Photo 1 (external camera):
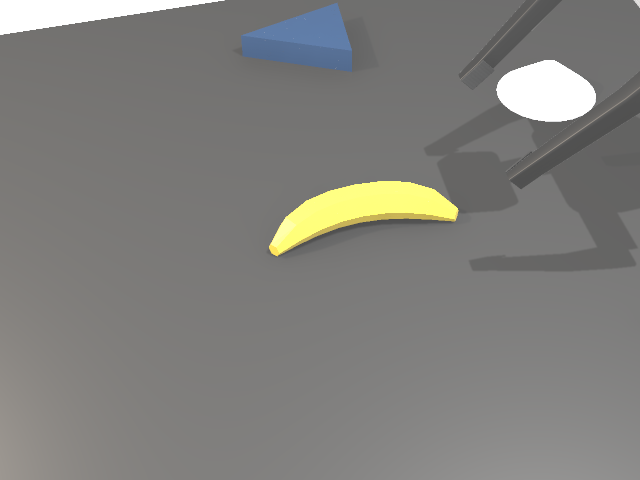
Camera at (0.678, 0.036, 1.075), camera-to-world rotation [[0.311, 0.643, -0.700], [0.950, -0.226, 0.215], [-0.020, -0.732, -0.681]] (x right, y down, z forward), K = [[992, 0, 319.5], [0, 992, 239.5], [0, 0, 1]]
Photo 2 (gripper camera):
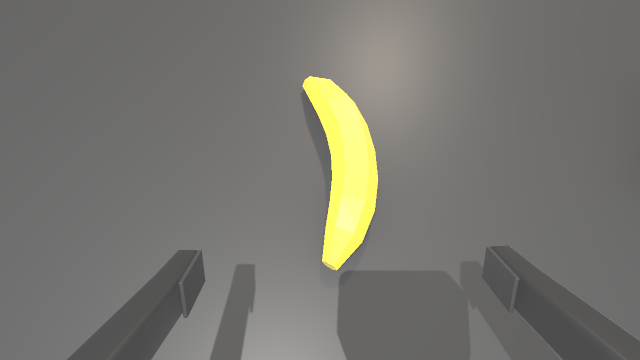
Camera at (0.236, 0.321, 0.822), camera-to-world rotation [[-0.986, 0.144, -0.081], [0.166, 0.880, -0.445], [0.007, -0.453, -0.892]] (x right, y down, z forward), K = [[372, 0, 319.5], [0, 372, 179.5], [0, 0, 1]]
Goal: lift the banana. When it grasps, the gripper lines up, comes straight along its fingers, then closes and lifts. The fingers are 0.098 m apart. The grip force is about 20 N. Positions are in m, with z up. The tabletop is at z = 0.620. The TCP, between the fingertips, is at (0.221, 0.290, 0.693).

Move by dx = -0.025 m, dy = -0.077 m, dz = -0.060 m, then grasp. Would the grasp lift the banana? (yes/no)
yes

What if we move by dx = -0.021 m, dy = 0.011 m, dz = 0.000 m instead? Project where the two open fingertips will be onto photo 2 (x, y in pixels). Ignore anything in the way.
(266, 287) and (552, 283)

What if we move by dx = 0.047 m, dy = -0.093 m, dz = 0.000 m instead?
(91, 79) and (309, 77)
